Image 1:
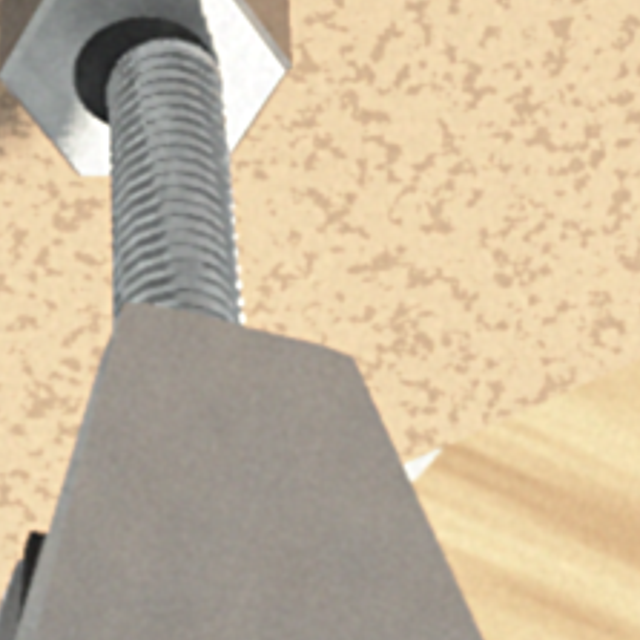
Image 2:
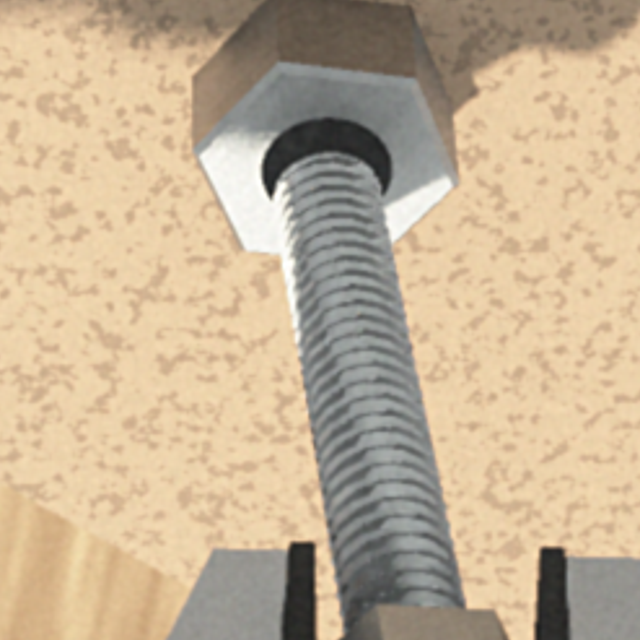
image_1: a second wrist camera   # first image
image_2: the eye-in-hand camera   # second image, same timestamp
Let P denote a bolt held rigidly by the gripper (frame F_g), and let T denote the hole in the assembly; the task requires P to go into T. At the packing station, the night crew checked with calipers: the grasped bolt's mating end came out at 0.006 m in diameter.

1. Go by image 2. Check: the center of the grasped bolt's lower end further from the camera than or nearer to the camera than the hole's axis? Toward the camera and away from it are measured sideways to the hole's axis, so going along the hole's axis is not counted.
Further
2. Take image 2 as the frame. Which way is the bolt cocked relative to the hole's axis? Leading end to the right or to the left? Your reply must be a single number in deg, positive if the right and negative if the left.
-5
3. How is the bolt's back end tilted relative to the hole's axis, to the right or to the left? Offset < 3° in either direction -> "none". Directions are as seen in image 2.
Right
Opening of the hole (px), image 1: (144, 76)
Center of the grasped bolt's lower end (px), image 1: (166, 87)
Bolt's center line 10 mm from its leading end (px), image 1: (171, 196)
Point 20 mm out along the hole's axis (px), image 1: (142, 336)
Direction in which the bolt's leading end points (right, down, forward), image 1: [0.02, -0.60, 0.80]
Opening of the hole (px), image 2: (326, 171)
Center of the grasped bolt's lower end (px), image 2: (326, 193)
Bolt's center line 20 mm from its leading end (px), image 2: (372, 443)
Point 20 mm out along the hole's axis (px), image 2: (337, 423)
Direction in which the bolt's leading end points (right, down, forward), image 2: [-0.10, -0.70, 0.71]
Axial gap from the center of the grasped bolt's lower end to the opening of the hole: 0 mm
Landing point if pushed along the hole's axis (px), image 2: (325, 188)
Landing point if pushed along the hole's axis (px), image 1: (166, 82)
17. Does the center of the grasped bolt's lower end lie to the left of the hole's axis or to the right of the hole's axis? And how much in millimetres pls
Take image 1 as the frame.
1 mm right
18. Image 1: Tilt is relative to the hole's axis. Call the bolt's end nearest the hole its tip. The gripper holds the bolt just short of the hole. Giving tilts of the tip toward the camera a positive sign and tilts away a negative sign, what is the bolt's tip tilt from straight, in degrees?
-5°
